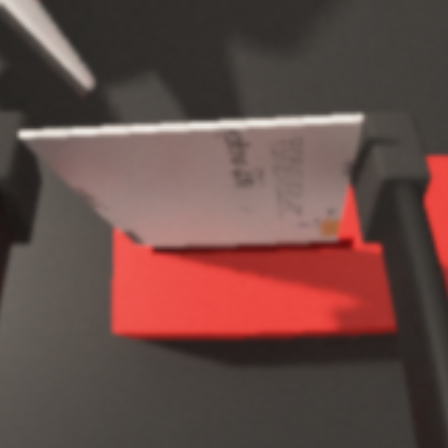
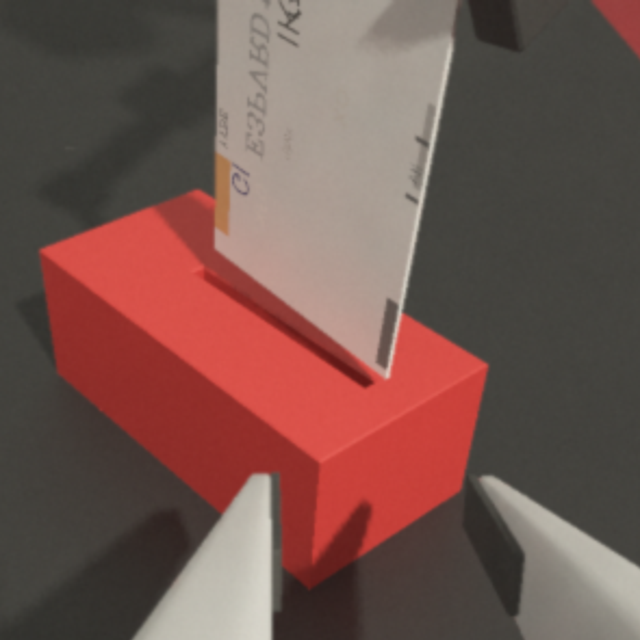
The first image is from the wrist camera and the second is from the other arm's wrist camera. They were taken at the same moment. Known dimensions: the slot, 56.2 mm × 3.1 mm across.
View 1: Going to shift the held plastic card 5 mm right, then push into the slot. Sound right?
Not yet. Tilt the held plastic card's top 4.7° right, pivoting on its bottom. Then make that move, and push it straight in.
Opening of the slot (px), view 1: (255, 245)
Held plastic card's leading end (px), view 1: (235, 242)
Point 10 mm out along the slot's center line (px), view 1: (255, 239)
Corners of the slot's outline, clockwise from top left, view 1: (152, 241), (356, 237), (356, 248), (152, 253)
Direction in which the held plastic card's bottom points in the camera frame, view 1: [0.14, 0.38, 0.91]
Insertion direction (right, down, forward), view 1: [0.06, 0.35, 0.94]
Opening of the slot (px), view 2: (278, 322)
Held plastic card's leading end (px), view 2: (296, 309)
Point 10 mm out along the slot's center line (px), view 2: (280, 282)
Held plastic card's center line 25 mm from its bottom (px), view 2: (306, 205)
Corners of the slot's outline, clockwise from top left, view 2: (193, 270), (203, 266), (375, 380), (364, 386)
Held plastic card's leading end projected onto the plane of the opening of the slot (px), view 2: (295, 333)
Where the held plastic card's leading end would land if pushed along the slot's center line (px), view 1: (235, 246)
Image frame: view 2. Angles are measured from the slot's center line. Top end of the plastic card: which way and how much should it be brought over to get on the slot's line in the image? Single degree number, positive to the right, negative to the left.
-1.8°
